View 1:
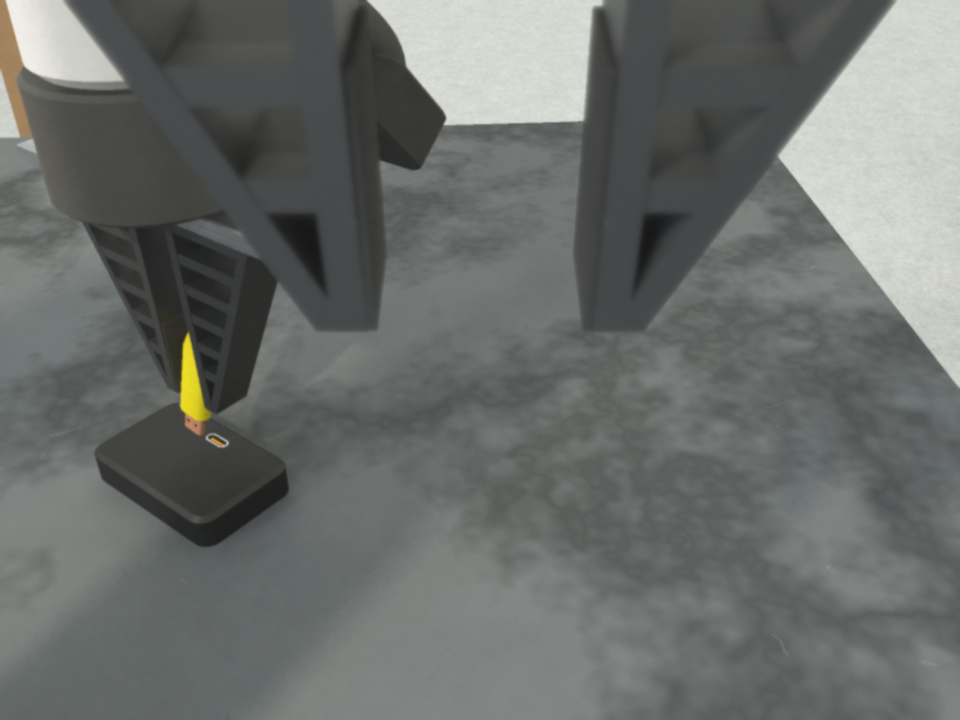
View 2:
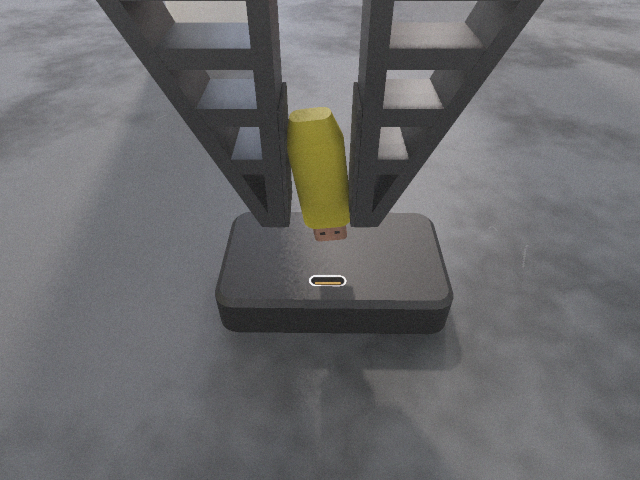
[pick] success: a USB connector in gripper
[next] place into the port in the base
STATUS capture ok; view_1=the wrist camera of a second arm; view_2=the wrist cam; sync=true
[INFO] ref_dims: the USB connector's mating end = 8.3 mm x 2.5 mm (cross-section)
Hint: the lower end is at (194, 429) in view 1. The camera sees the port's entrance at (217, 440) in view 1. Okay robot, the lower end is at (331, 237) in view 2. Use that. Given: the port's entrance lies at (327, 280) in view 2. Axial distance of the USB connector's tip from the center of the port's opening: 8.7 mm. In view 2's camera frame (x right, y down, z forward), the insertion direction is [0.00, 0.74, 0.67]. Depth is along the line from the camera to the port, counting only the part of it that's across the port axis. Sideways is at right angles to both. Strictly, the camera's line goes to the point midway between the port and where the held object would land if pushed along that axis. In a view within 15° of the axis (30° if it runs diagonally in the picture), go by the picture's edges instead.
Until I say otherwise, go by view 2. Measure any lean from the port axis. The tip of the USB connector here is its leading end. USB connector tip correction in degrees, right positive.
-7
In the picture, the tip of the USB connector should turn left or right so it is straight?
left
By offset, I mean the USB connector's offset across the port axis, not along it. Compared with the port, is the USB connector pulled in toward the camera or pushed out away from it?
Pushed out
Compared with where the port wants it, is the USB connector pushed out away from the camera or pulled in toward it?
Pushed out
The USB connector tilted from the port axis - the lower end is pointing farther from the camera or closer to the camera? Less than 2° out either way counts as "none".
farther
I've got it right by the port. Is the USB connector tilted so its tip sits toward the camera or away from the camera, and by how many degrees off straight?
Tip away from the camera, 10°
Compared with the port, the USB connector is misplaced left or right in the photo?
Right
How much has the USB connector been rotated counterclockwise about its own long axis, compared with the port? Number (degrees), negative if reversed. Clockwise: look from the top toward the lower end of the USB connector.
1
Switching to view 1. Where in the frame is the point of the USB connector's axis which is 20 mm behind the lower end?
(197, 379)
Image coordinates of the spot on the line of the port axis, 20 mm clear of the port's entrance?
(207, 393)
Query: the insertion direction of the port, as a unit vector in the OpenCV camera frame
[0.01, 0.83, 0.56]
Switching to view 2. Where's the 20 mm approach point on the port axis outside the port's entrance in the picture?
(328, 220)
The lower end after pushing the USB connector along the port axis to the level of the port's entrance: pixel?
(330, 261)
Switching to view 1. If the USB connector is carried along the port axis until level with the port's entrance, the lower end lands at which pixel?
(199, 449)
